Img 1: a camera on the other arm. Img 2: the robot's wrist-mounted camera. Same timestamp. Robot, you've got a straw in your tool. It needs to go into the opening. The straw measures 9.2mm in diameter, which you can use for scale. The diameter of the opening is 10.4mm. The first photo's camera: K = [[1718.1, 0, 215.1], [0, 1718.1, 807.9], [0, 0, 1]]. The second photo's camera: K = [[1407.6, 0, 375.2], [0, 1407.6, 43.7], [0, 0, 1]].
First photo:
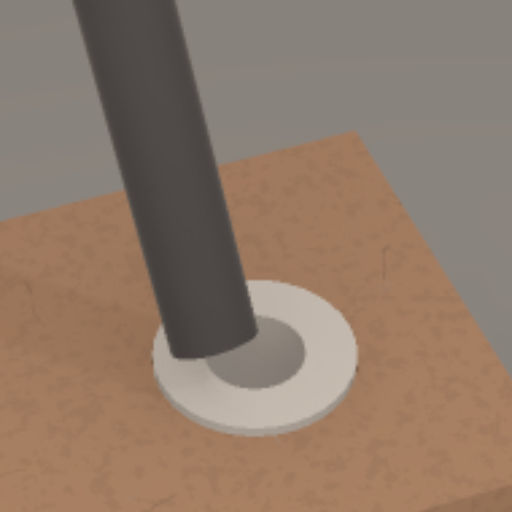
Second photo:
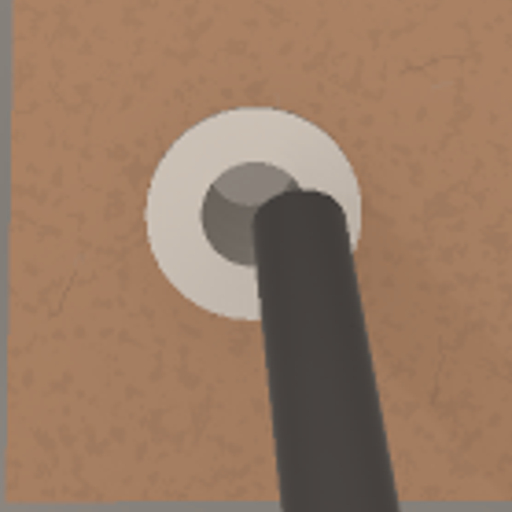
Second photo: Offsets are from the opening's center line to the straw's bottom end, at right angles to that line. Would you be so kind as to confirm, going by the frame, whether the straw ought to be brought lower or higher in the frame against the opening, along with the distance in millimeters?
Higher, 0.6 mm

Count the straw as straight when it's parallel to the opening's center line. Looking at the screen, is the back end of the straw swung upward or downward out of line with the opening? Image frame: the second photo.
downward

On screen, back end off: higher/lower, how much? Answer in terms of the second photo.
Lower, 30°

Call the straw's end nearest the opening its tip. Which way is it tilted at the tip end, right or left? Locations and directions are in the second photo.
left

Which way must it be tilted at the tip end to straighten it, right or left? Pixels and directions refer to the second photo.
right

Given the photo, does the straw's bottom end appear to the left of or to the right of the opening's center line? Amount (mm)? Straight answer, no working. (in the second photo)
right, 4.2 mm

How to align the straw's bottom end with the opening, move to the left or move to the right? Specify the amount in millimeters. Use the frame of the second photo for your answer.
left, 4.2 mm
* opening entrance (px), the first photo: (254, 351)
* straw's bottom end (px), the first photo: (214, 341)
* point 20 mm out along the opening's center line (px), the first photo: (257, 192)
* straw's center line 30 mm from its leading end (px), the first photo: (131, 30)
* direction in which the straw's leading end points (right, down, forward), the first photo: [0.25, 0.82, 0.51]
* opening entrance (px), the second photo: (254, 214)
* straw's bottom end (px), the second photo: (299, 225)
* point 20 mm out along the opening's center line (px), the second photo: (258, 264)
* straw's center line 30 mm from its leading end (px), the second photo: (336, 482)
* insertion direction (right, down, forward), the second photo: [-0.10, -0.09, 0.99]
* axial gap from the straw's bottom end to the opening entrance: 2.4 mm
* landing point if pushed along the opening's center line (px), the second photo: (297, 219)
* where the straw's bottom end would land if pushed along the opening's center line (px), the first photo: (214, 359)
